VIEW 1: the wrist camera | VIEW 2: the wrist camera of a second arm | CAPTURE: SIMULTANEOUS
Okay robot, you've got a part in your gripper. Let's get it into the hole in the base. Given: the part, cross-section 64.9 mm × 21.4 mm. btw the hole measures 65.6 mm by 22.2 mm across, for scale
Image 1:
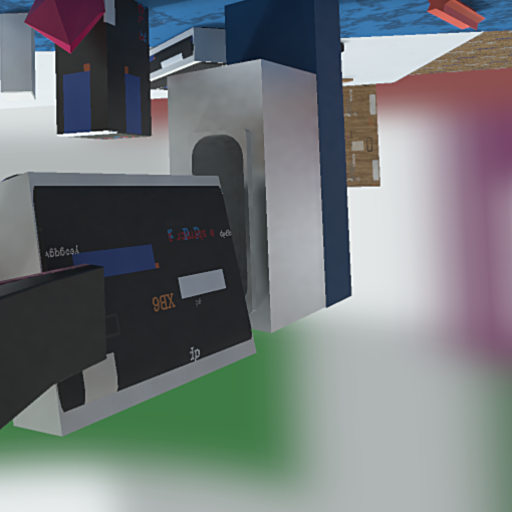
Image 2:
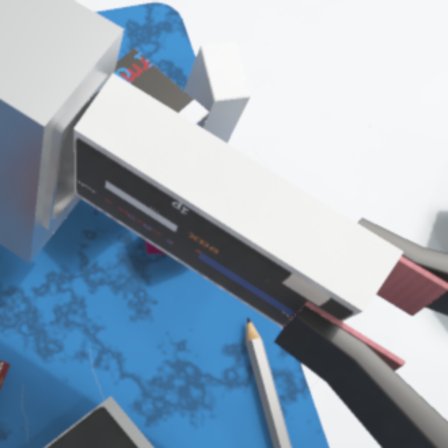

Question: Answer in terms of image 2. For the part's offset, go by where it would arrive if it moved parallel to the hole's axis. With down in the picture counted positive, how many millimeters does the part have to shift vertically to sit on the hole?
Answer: 7.8 mm

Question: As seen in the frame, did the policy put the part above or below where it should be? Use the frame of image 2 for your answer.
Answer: Above

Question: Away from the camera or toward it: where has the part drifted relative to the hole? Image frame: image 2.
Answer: Toward it

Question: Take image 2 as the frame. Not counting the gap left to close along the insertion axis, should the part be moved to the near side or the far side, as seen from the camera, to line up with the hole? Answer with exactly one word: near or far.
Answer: far

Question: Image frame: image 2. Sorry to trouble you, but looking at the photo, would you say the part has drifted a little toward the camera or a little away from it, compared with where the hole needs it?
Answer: toward

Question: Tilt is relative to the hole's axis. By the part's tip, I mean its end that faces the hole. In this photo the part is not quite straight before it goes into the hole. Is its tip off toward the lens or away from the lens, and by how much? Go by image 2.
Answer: Toward the lens, 1.8°

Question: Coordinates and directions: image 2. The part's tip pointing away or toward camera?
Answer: toward
